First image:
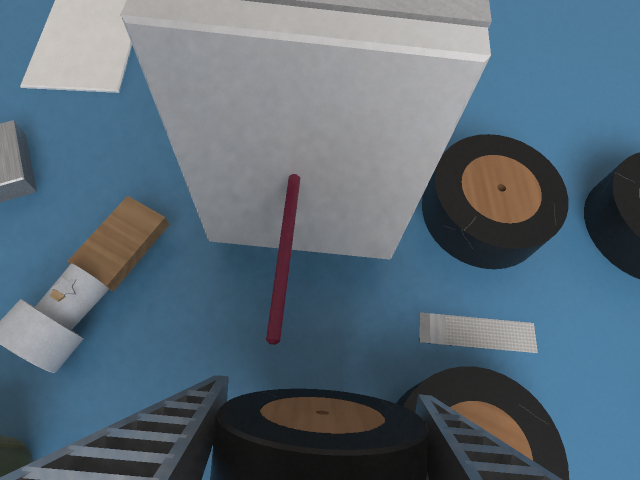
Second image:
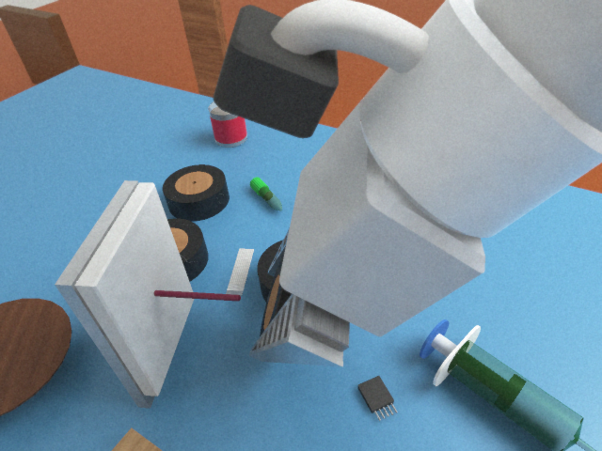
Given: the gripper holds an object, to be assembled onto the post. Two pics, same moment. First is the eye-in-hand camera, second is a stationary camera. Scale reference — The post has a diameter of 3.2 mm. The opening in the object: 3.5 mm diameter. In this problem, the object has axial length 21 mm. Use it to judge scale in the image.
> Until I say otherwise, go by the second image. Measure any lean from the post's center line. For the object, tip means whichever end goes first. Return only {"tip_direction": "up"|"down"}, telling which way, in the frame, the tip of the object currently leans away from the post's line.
{"tip_direction": "up"}
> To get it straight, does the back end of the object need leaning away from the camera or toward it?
Toward the camera
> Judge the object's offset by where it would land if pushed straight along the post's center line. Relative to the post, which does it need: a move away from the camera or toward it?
toward
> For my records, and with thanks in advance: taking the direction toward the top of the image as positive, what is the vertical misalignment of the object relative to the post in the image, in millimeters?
-1.1 mm
